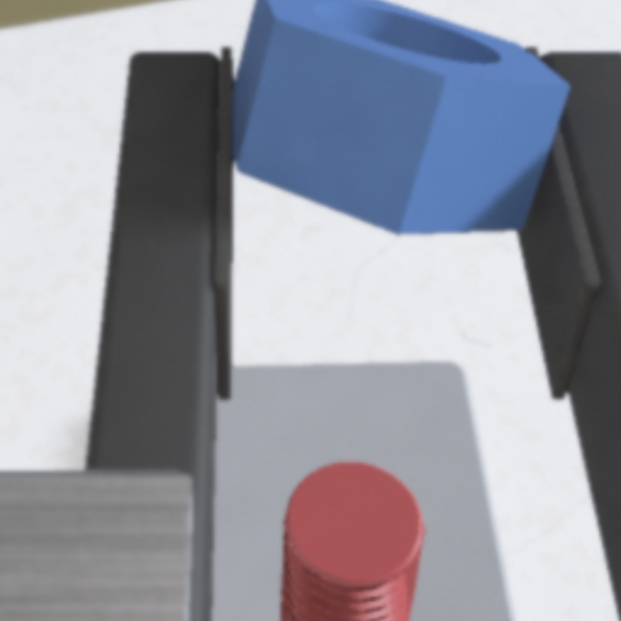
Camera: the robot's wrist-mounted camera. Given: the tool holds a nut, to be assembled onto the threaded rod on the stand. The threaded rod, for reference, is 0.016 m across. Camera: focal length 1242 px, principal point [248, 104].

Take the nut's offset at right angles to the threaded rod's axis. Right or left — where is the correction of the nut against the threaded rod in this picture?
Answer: Right

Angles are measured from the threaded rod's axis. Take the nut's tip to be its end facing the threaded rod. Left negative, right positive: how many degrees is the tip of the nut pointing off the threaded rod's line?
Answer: -10°

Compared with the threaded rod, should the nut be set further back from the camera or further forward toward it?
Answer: Further forward

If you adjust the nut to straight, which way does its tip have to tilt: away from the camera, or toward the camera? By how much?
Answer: Away from the camera, 27 degrees

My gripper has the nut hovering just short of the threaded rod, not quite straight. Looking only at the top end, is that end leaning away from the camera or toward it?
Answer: Away from the camera.

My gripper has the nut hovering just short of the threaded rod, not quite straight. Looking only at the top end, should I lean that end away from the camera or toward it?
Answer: Toward the camera.
